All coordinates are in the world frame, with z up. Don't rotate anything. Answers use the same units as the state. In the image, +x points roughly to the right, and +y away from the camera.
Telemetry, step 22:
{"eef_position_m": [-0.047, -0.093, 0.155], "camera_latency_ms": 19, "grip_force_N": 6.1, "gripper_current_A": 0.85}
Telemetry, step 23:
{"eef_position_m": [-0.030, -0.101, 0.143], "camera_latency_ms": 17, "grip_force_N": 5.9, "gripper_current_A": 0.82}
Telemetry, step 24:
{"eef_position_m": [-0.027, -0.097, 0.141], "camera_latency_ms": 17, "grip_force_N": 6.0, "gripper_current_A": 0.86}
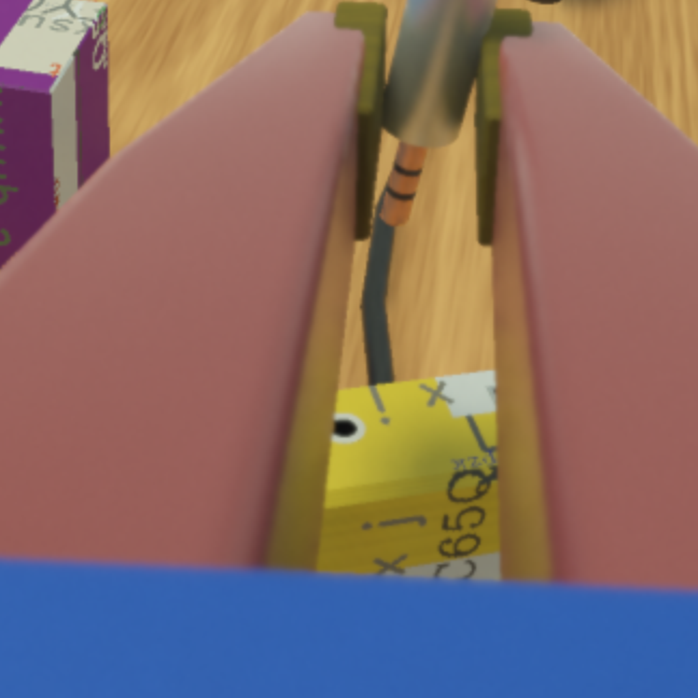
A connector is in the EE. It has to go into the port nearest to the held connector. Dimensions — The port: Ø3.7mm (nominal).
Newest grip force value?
6.0 N
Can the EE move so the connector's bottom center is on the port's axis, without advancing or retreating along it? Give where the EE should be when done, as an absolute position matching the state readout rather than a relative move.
[-0.031, -0.096, 0.141]
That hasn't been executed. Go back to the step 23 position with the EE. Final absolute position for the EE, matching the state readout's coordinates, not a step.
[-0.030, -0.101, 0.143]
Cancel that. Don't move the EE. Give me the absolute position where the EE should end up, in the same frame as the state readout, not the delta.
[-0.027, -0.097, 0.141]
